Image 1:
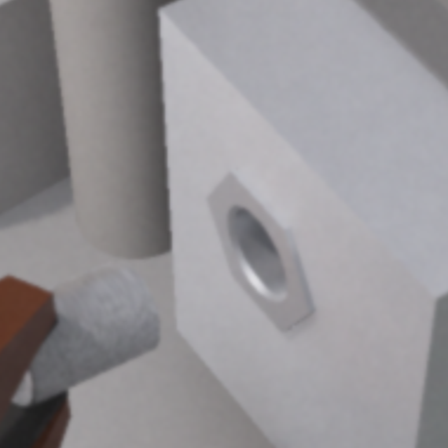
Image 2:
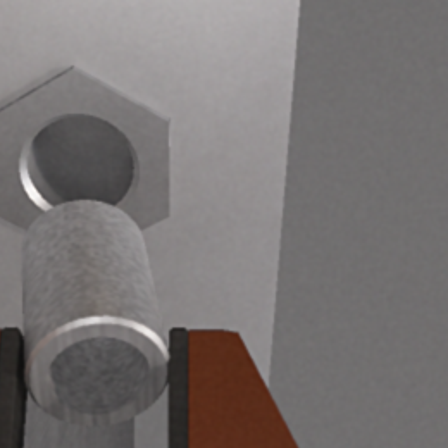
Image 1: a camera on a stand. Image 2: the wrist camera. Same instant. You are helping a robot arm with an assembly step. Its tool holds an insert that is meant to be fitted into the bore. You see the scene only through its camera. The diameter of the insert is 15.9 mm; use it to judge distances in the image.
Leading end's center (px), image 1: (132, 305)
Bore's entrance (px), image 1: (256, 254)
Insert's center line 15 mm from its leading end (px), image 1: (53, 340)
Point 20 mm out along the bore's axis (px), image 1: (155, 305)
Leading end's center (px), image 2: (83, 254)
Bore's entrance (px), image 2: (79, 170)
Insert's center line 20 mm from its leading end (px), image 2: (96, 354)
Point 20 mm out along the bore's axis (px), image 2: (66, 239)
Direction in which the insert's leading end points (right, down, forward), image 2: [-0.15, -0.64, 0.75]
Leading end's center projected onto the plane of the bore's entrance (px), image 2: (97, 168)
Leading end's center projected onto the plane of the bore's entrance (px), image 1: (255, 242)

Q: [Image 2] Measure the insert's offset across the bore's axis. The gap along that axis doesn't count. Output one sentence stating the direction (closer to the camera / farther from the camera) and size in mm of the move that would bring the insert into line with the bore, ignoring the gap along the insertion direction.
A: Move it 1 mm farther from the camera.

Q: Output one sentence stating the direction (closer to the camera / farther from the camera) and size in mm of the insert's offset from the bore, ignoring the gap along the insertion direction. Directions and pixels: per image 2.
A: The insert is 1 mm closer to the camera.

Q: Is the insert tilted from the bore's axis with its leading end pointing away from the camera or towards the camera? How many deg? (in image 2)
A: Towards, 1°

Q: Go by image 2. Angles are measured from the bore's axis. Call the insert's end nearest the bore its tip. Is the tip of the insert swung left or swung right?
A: It's swung left.

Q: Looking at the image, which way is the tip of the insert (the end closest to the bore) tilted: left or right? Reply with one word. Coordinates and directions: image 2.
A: left
